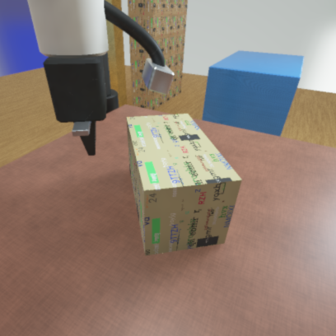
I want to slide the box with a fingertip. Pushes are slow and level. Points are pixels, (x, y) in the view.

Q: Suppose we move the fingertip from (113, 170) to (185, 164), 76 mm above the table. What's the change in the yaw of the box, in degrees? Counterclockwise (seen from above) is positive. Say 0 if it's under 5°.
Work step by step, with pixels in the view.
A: In the view, it goes mostly right.
The center of mass is at (169, 173). Projected to the push's height, it's at (171, 145).
The push's line passes below the center of mass.
Pushing right, below the center of mass, turns it counterclockwise.
Answer: 27
